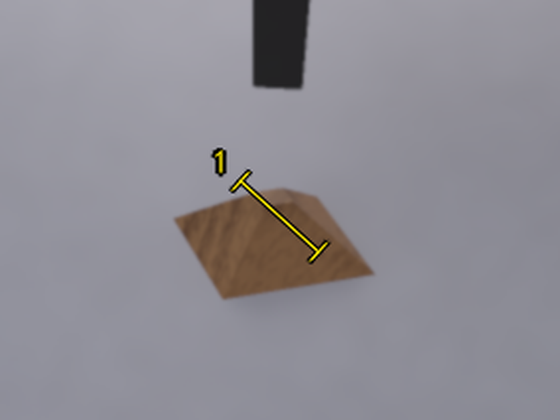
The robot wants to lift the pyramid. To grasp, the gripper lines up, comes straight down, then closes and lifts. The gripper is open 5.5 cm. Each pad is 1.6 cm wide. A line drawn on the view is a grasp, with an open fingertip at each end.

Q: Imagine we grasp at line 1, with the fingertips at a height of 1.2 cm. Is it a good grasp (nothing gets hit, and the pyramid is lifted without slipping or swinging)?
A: No
